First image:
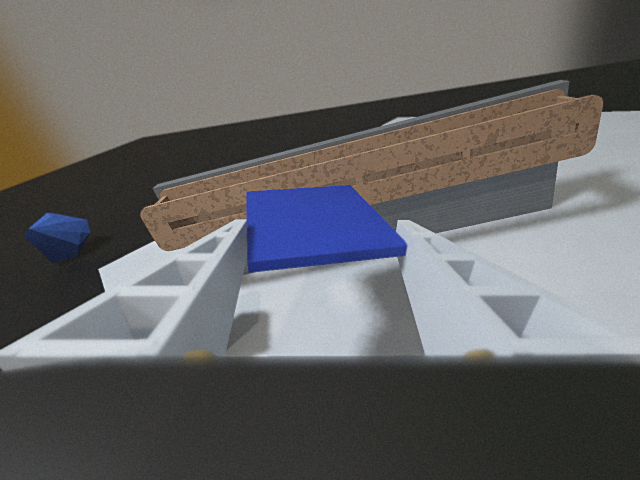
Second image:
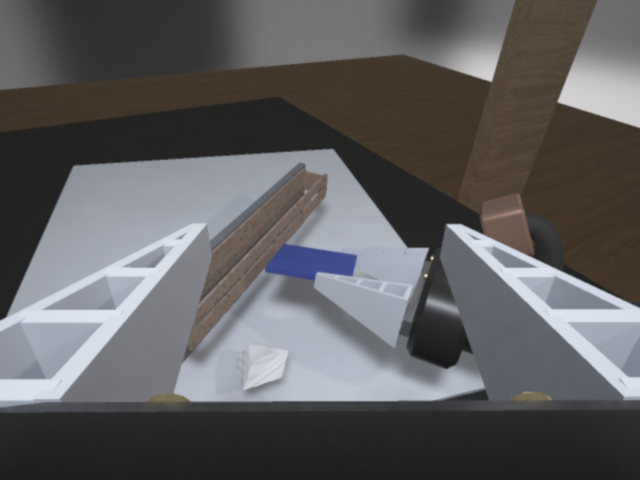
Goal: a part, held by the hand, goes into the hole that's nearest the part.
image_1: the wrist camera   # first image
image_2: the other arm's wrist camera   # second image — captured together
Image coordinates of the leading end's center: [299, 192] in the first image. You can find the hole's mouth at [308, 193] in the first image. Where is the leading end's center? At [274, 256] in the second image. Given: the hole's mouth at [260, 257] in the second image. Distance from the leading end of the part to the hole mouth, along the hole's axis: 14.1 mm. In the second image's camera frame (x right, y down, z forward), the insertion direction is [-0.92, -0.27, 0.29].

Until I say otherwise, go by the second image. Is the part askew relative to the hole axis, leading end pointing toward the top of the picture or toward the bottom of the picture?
Down
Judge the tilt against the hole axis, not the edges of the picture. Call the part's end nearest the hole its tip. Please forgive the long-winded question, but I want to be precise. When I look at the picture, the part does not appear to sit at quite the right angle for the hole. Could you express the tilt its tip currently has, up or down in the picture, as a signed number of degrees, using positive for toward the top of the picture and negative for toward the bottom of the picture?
-8°
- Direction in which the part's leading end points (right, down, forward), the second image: [-0.98, -0.15, 0.14]
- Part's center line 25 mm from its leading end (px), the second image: [306, 261]
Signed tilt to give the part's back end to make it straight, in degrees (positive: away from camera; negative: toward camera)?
-8°
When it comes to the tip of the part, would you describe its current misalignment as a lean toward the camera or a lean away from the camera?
Toward
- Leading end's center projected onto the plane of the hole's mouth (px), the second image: [258, 251]
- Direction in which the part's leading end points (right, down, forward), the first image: [-0.20, -0.43, 0.88]
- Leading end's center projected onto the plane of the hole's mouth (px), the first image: [300, 181]
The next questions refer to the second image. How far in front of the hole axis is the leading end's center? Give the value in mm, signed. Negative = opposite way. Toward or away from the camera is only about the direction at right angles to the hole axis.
+6
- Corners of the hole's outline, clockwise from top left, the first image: [261, 200], [354, 177], [356, 186], [264, 208]
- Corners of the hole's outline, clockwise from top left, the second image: [275, 238], [275, 243], [243, 278], [242, 273]
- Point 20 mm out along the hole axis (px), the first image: [308, 210]
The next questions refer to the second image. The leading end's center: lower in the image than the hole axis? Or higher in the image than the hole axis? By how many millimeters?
4 mm higher
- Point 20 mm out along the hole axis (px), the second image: [282, 265]
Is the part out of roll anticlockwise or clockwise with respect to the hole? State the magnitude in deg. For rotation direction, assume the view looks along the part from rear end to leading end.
15° clockwise
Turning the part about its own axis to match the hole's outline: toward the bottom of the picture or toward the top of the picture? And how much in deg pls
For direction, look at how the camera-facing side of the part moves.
15° down
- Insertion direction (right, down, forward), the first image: [-0.01, -0.50, 0.87]
